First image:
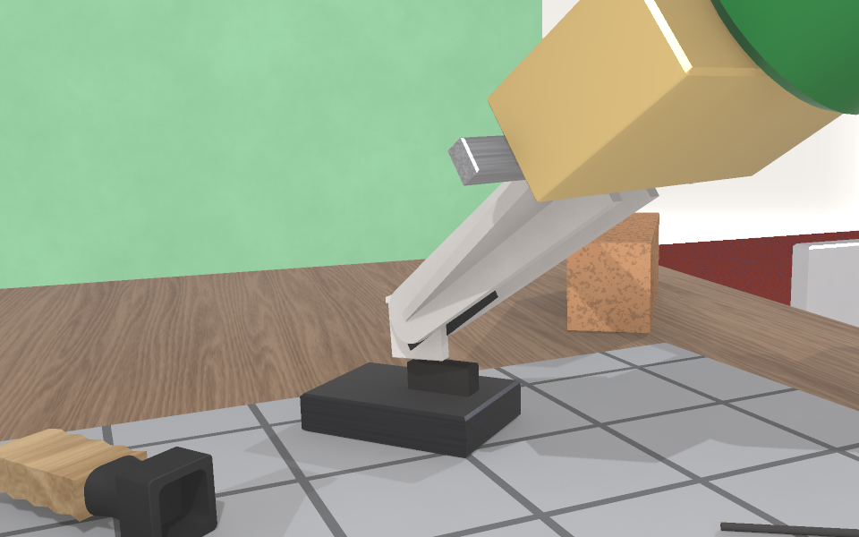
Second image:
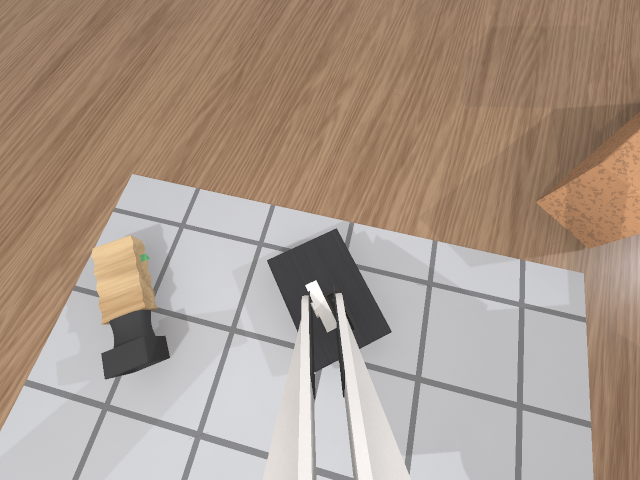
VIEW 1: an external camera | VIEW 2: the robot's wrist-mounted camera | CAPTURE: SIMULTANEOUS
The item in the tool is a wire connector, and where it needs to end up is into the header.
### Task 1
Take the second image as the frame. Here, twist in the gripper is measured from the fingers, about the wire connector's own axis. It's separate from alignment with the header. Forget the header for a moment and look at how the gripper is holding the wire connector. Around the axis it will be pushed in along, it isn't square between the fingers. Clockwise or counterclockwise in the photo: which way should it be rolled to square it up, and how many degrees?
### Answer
clockwise, 22 degrees
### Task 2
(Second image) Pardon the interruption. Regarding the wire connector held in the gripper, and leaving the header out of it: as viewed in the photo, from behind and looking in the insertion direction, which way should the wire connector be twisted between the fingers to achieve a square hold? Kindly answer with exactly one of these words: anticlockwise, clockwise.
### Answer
clockwise
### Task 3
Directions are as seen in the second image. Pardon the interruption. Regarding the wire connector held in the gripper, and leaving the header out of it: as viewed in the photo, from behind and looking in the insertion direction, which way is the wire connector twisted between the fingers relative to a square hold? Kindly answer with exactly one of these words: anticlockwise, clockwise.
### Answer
anticlockwise
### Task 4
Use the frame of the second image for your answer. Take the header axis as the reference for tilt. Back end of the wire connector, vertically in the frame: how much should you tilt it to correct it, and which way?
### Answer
2°, down
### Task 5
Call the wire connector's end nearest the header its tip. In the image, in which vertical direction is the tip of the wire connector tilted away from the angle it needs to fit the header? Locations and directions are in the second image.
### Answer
Down
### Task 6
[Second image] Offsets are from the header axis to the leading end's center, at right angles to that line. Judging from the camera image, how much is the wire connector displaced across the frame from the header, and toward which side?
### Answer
8.5 mm toward the left
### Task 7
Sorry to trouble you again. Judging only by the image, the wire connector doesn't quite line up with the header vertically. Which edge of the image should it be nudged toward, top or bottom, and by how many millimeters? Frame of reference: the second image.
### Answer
Bottom, 0.7 mm
